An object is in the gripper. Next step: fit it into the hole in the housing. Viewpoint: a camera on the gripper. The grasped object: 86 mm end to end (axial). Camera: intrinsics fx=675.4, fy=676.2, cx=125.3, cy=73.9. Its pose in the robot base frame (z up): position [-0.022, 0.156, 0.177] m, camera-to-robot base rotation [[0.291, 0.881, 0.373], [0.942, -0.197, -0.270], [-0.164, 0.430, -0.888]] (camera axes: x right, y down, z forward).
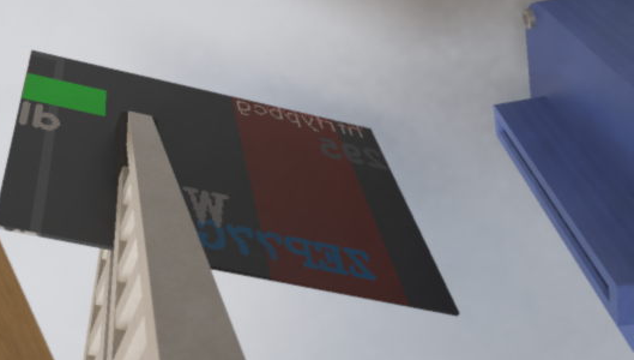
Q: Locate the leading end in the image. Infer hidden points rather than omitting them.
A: x=408, y=208
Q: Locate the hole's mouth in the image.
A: x=543, y=194
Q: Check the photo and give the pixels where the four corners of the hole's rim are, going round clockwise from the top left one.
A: x=499, y=123, x=606, y=286, x=607, y=296, x=500, y=131
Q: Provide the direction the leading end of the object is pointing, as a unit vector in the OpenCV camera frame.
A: [0.96, 0.22, 0.15]
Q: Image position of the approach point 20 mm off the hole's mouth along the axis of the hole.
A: x=438, y=208
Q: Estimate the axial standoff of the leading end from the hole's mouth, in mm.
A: 25.8 mm
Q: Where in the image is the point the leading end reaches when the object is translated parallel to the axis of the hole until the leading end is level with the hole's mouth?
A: x=540, y=190
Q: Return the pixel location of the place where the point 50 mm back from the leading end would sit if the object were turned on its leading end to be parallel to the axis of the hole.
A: x=184, y=238
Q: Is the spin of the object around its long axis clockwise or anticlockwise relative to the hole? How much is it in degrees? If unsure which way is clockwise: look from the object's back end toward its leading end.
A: Clockwise, 9°
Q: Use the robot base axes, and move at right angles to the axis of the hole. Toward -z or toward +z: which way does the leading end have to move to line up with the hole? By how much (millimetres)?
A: +z, 1.6 mm
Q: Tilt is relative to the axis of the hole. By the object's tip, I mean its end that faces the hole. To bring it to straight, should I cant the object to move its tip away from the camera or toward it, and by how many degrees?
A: Tip toward the camera, 30°
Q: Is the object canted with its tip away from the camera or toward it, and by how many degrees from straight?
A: Tip away from the camera, 30°
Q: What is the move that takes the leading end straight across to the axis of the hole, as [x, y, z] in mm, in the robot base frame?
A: [-0.1, 0.0, 1.6]
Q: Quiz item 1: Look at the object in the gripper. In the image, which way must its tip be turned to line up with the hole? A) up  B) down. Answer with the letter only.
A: A
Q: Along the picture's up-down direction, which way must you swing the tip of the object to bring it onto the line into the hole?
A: Upward
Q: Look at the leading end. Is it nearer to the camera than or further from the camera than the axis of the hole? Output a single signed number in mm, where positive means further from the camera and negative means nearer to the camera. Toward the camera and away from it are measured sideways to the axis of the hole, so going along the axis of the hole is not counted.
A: +1.3
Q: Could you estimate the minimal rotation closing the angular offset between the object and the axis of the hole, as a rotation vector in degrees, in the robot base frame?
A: [12, 0, 32]
